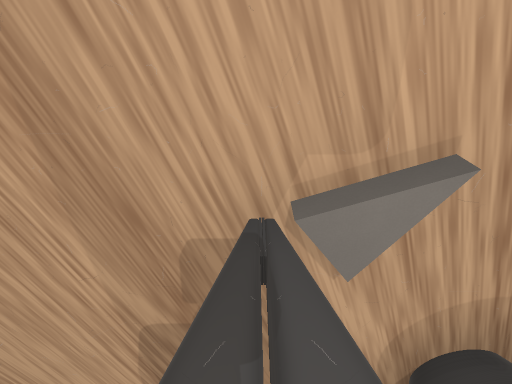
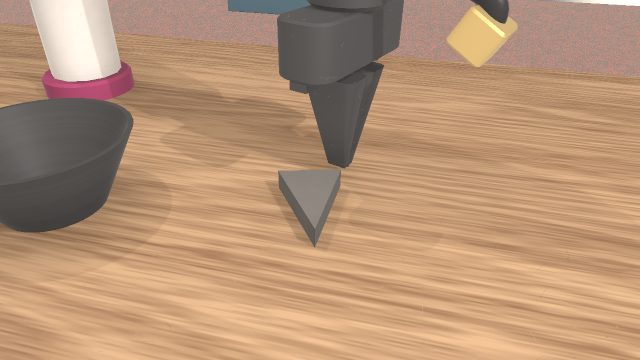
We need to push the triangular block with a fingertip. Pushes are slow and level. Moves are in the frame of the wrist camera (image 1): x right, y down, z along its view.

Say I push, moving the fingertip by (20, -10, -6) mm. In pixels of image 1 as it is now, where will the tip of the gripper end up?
(309, 209)

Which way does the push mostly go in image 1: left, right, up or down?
right

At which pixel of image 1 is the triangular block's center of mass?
(363, 218)

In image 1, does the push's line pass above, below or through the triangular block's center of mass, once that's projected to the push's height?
Above it

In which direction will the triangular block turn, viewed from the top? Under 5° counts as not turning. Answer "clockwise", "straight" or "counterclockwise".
clockwise
